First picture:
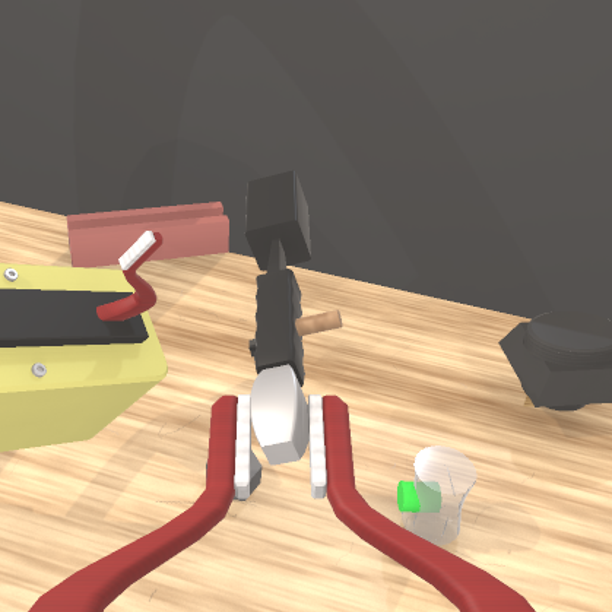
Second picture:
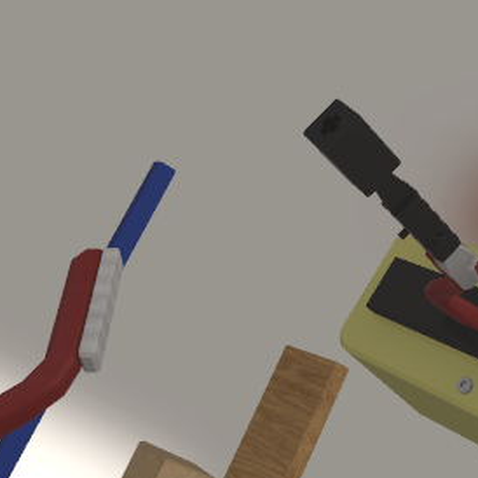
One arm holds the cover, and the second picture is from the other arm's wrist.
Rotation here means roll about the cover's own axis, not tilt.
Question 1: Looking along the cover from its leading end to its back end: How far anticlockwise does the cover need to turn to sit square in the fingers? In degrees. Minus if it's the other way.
17
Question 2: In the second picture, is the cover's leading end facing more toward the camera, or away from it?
Toward
